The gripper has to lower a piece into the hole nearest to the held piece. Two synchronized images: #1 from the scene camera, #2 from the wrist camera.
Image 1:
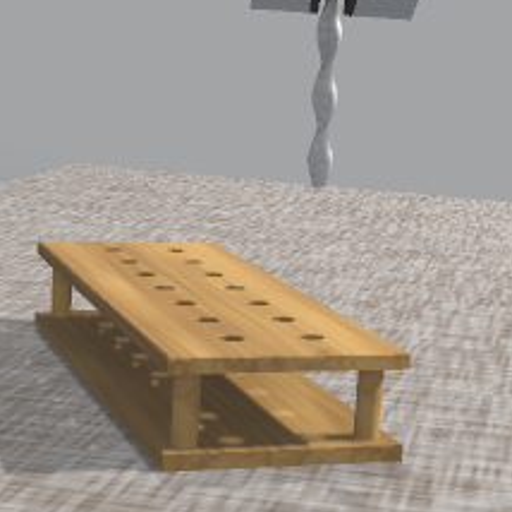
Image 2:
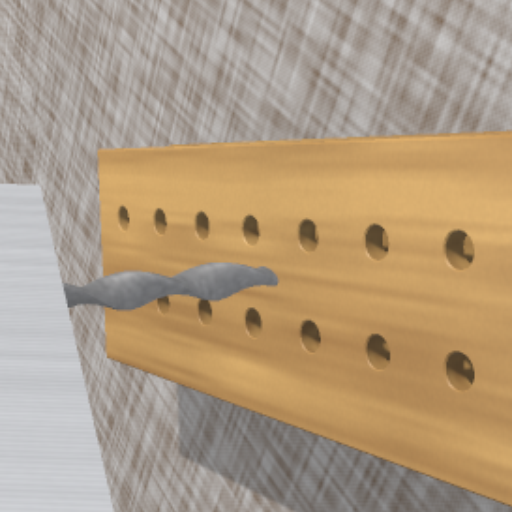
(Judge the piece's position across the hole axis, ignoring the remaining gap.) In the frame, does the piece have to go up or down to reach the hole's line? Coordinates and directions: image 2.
It has to go up in the frame.
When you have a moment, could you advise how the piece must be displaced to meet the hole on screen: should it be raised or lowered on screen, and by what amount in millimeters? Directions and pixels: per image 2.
Raised, 0.7 mm
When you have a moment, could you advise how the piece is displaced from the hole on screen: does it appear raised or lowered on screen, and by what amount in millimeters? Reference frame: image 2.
Lowered, 0.7 mm
